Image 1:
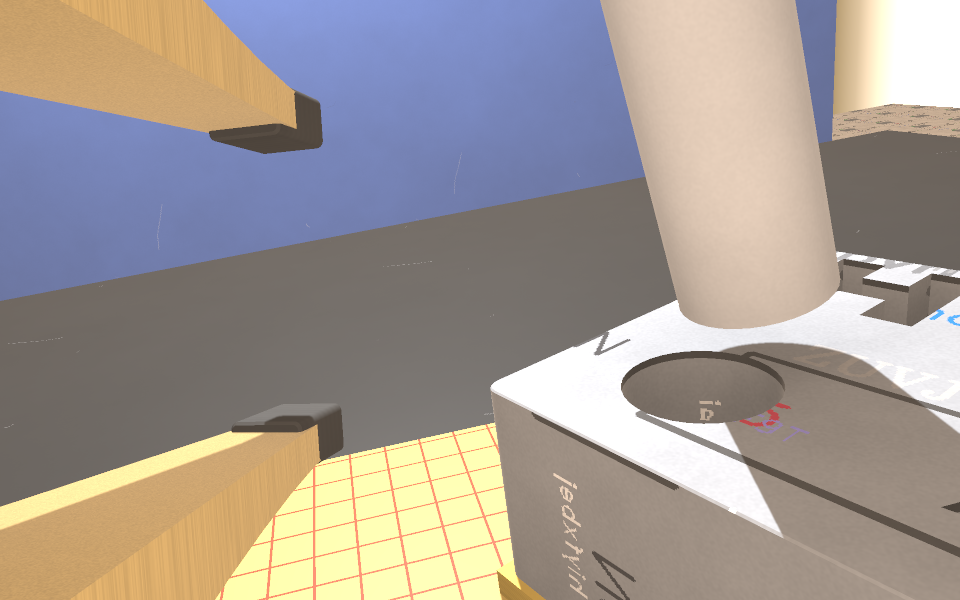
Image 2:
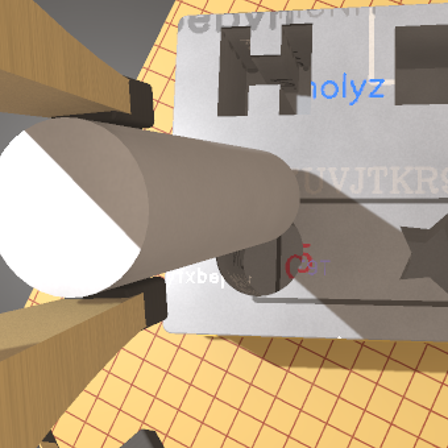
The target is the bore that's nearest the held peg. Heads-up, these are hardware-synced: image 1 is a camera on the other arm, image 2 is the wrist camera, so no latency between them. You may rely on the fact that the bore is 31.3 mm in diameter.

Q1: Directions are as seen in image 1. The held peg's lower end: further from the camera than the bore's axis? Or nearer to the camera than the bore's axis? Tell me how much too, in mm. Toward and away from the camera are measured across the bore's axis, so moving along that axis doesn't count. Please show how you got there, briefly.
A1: Image 1: tip at (755, 289), bore at (700, 383)
Image 2: tip at (254, 196), bore at (258, 251)
Let g be the gap along the axis, d the offset away from image 1's camera, and s the offset to the right in image 1
s ≈ 10.8 mm
In image 1 it looks 19.1 mm out along the axis: 0.89 g + 0.46 d - 0.02 s = 19.1
In image 2 it looks 9.1 mm out along the axis: 0.23 g + 0.85 d - 0.48 s = 9.1
Solving: g = 15.1 mm, d = 12.7 mm
Answer: Further, 12.7 mm
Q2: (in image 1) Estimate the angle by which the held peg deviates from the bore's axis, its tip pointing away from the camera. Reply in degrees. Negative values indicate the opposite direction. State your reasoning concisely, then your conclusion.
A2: If it were straight, the held peg would be seen about 70° from end-on
It's seen about 63° from end-on
Its tail end leans 70 - 63 = 7° nearer to the camera, so its tip points further from the camera
Answer: 7
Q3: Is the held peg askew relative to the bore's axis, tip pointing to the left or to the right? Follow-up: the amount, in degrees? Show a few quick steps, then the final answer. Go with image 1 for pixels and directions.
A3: Tip at (755, 289)
50 mm back along its center line: (703, 43)
If it were straight, that would be at (756, 29)
The difference has a component of 52.8 px to the left
At about 5.94 px/mm, that's 52.8 / 5.94 = 8.9 mm
Its tail end leans asin(8.9 / 50) = 10° that way, so its tip points to the right
Answer: Right, 10°
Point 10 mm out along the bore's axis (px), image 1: (699, 337)
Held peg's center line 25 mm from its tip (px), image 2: (229, 198)
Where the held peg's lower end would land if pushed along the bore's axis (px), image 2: (263, 204)
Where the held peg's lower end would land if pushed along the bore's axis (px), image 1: (755, 357)
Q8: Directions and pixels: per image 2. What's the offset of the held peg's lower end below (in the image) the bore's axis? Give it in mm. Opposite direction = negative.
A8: -16.5
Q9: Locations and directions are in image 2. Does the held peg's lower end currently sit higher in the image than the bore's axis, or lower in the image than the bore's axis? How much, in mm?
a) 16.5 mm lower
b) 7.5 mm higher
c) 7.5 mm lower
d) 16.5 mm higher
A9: d
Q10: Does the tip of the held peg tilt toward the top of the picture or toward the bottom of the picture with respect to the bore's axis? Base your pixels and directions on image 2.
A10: Up
